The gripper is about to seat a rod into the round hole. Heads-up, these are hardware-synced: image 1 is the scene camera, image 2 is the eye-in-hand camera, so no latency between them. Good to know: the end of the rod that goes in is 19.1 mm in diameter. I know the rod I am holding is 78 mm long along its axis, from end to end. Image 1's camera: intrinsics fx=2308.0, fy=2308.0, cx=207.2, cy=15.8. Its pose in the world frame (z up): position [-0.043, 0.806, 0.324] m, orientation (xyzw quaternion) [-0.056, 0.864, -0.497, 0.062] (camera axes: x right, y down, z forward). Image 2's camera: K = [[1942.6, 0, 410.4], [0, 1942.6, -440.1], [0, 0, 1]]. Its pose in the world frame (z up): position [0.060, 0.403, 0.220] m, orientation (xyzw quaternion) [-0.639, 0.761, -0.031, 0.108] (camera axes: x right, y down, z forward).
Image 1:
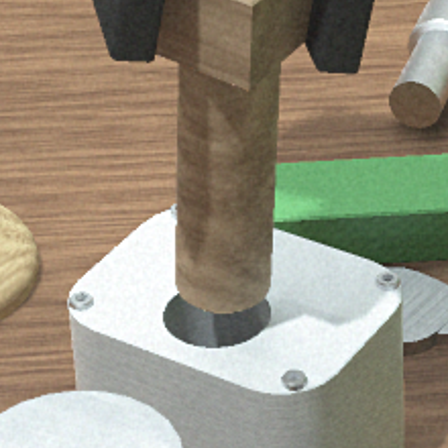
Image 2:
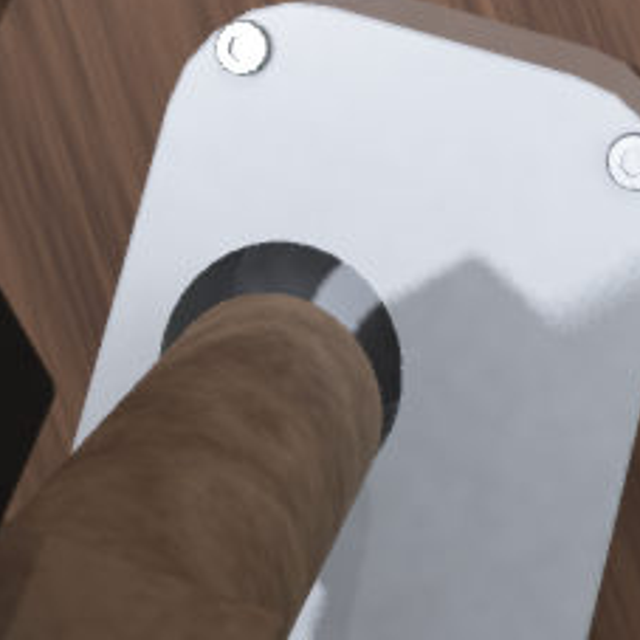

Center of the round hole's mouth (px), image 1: (216, 314)
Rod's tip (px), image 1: (222, 289)
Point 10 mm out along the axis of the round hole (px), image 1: (214, 273)
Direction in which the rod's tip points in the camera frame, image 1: [-0.02, 0.84, 0.55]
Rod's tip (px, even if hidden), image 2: (274, 402)
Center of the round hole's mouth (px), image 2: (279, 371)
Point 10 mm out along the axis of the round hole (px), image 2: (256, 398)
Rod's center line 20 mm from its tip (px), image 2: (215, 490)
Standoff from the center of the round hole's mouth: 0.59 cm
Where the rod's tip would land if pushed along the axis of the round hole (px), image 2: (287, 386)
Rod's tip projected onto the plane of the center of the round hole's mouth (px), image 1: (224, 312)
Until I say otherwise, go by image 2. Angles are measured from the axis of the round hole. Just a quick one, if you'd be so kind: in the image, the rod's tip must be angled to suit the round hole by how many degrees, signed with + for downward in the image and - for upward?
+5°
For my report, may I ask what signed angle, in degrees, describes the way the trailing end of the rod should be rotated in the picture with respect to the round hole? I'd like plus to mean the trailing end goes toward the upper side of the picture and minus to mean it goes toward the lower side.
+5°
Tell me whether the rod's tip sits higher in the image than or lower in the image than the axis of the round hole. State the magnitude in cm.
0.13 cm lower
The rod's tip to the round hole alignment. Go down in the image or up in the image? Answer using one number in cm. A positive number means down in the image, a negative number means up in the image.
-0.13
